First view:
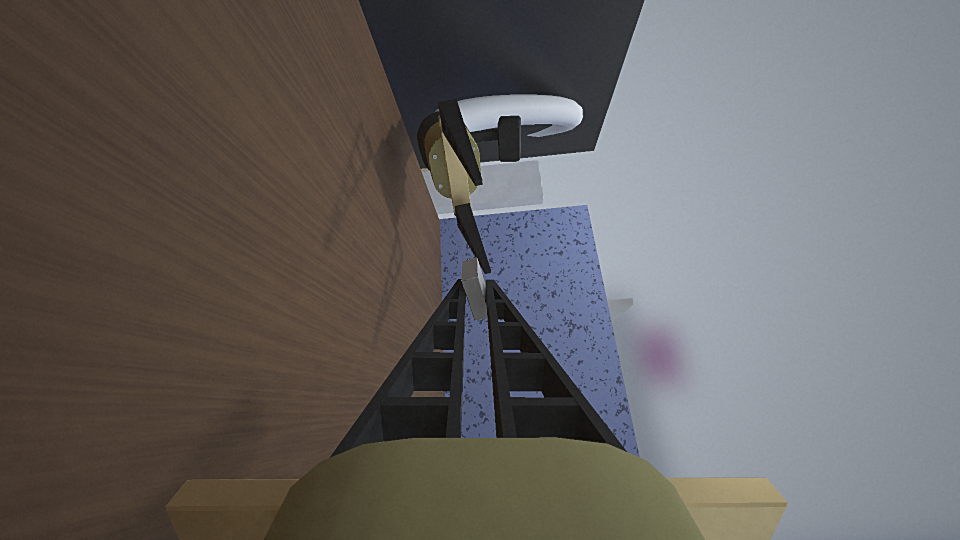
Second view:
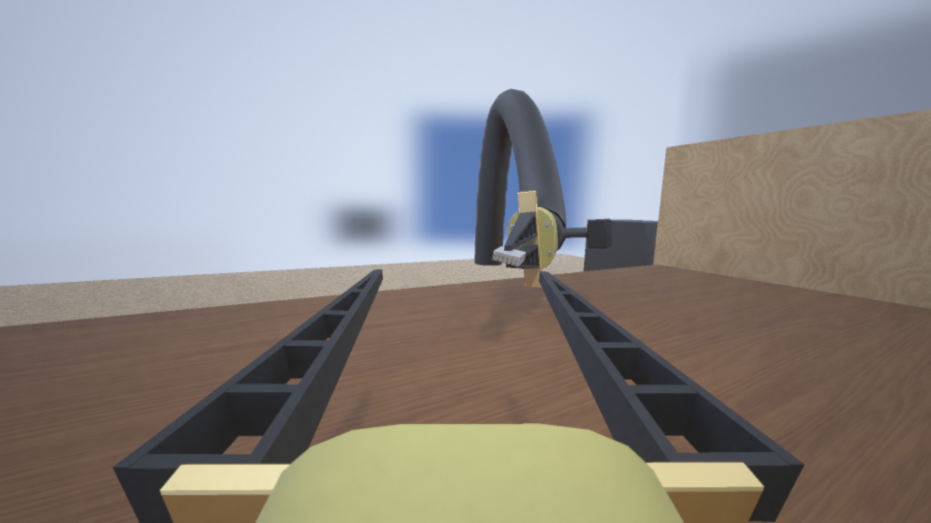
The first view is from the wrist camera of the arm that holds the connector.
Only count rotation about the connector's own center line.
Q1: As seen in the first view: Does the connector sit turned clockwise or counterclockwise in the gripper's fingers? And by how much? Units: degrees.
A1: Counterclockwise, 17°
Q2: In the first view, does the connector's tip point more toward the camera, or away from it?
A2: Away
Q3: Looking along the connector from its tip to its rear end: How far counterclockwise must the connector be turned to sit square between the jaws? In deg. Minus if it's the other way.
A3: 17
